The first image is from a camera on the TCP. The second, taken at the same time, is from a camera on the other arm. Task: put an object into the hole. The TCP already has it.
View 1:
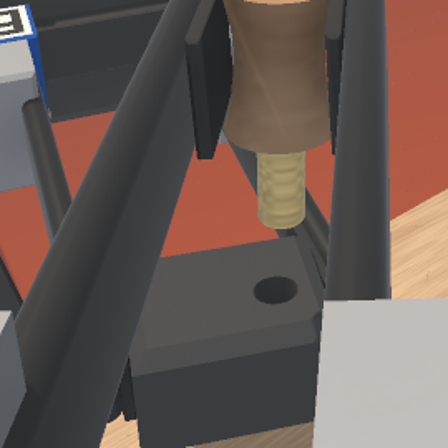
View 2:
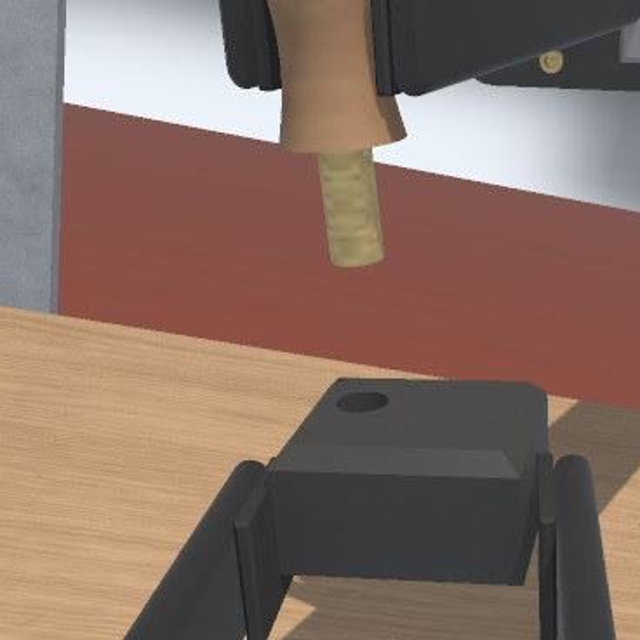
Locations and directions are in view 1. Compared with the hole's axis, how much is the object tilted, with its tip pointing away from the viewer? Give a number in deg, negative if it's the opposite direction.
1
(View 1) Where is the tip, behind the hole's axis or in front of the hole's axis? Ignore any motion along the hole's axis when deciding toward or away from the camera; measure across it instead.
in front
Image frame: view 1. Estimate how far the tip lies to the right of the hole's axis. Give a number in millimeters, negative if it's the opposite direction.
1.5
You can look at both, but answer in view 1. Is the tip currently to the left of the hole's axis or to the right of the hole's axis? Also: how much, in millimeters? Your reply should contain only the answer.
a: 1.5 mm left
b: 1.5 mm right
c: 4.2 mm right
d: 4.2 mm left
b
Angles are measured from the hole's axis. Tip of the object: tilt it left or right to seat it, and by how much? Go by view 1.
Right by 2°
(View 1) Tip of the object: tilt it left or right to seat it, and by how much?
Right by 2°
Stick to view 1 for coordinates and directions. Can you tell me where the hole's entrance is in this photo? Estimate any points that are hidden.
[275, 290]
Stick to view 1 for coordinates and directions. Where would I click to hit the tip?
[281, 216]
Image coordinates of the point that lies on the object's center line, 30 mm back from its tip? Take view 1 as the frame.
[278, 21]
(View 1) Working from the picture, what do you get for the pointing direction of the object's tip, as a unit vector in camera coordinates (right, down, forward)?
[-0.02, 0.93, 0.36]
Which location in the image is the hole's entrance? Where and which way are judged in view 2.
[362, 402]
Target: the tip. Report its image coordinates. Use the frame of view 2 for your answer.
[357, 260]
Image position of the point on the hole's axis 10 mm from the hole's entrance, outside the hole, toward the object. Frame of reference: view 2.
[355, 326]
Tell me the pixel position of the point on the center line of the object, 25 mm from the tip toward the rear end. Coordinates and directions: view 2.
[331, 47]
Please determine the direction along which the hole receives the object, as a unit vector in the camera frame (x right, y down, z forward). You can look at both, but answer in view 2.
[0.04, 0.89, 0.45]
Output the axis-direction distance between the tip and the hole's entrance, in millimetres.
16.6 mm
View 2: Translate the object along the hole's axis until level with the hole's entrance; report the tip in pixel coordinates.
[369, 384]
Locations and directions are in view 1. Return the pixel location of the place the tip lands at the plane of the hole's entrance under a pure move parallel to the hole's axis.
[287, 313]
